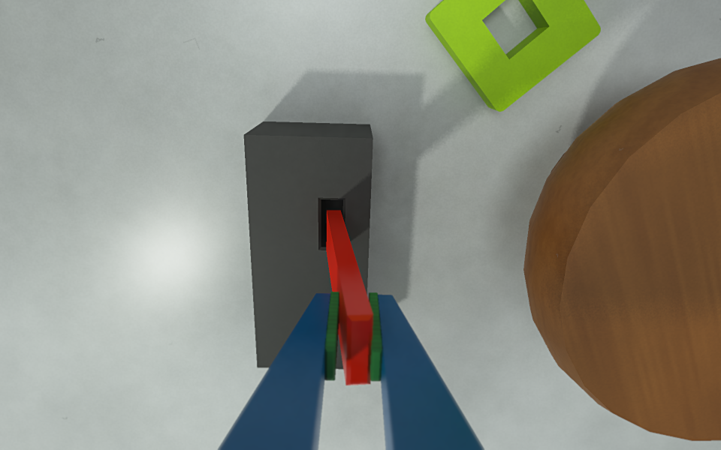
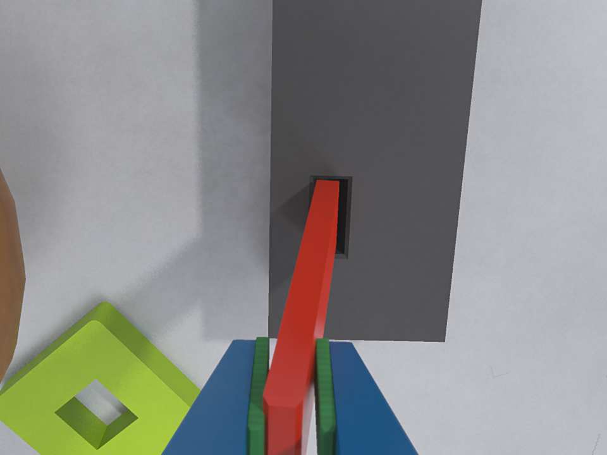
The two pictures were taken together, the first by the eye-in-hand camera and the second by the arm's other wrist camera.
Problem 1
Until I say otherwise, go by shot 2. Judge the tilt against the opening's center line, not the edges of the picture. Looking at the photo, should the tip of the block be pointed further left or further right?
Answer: It should be pointed further left.
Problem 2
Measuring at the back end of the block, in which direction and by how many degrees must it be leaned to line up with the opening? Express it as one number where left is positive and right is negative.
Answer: -7°
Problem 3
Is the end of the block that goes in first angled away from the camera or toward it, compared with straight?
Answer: toward
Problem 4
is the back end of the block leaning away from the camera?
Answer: yes
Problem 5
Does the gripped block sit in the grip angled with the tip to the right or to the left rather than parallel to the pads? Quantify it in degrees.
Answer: right, 6 degrees
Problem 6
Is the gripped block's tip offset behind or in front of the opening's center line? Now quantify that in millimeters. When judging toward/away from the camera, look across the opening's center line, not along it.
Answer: in front, 2.0 mm
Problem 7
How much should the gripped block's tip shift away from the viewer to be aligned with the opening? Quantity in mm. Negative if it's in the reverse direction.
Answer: 2.0
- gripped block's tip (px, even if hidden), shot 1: (333, 230)
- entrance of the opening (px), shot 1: (331, 224)
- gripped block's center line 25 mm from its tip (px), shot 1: (338, 253)
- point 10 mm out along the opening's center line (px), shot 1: (330, 234)
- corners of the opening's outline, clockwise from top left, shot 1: (320, 200), (343, 200), (342, 248), (320, 248)
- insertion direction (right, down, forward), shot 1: [-0.01, -0.34, 0.94]
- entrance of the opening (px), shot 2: (329, 218)
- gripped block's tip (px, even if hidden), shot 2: (327, 211)
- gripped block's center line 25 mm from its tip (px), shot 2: (318, 257)
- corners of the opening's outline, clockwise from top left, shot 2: (313, 179), (348, 180), (344, 255), (310, 254)
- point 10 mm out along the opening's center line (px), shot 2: (331, 232)
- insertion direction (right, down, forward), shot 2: [-0.01, -0.34, 0.94]
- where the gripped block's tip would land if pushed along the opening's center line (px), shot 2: (326, 210)
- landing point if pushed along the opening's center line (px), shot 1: (333, 229)
